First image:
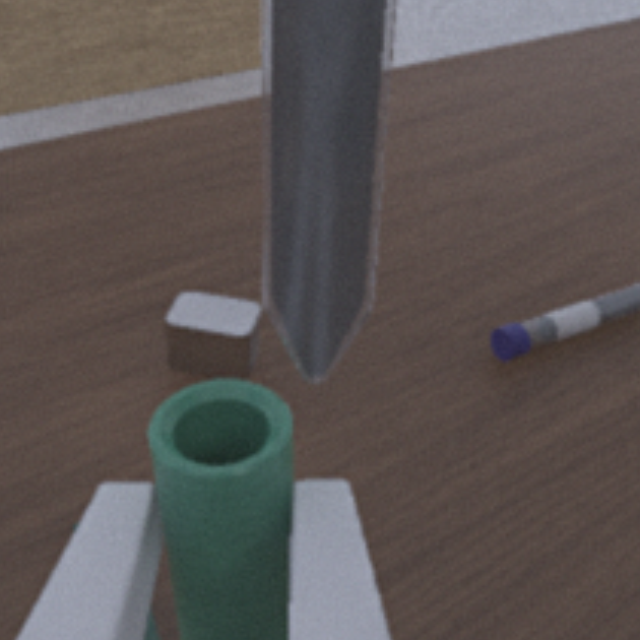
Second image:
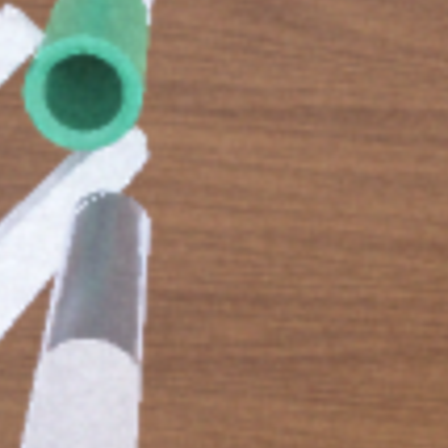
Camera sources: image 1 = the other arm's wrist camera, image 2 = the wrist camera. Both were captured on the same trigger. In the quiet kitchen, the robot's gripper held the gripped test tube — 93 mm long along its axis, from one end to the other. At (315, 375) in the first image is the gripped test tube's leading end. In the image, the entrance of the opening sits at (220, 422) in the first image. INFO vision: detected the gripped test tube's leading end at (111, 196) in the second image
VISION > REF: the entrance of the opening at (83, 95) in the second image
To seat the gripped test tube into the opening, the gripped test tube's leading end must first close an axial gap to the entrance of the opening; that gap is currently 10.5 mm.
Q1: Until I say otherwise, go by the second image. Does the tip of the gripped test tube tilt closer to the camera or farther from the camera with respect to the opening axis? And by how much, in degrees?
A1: 3.0 degrees closer
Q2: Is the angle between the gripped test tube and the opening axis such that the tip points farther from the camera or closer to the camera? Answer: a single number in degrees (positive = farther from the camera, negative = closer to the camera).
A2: -3.0
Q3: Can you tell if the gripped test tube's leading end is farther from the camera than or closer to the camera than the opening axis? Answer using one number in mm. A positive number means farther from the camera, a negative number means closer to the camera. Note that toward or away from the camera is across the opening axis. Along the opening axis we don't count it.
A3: +10
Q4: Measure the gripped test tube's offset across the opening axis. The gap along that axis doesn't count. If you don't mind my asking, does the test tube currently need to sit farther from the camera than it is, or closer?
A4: closer
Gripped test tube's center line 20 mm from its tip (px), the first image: (321, 210)
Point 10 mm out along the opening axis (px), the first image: (214, 354)
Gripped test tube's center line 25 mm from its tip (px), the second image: (100, 285)
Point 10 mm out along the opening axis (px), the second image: (77, 117)
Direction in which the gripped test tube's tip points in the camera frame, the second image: [0.00, -0.47, 0.89]
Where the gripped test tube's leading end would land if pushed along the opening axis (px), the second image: (115, 169)
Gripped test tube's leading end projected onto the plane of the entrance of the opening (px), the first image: (316, 448)
